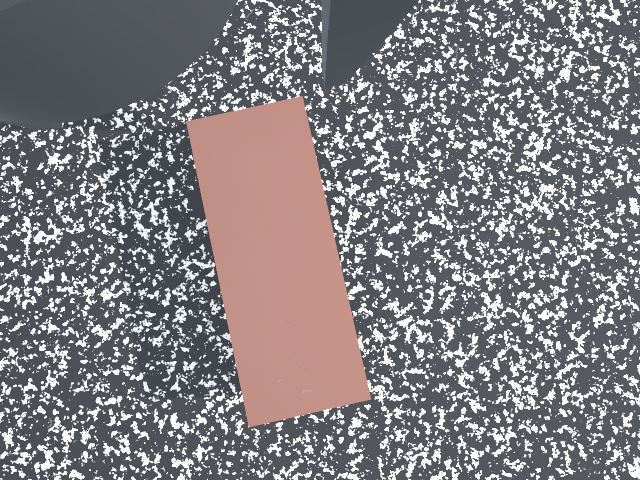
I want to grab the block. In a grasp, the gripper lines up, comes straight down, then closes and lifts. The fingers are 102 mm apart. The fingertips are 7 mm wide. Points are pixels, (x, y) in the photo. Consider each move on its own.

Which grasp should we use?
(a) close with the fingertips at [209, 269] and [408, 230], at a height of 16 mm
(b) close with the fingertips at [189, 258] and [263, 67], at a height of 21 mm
(a)

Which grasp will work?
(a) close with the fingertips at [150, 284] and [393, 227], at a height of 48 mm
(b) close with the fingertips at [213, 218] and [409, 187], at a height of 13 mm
(b)

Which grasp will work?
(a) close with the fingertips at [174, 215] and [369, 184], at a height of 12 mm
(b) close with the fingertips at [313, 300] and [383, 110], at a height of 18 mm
(a)

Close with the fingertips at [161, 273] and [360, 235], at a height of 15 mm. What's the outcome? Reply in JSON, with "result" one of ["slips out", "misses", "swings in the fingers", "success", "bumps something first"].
{"result": "success"}

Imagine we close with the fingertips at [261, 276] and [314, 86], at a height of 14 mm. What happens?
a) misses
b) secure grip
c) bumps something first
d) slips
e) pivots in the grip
c

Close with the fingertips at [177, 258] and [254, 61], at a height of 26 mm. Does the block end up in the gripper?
No
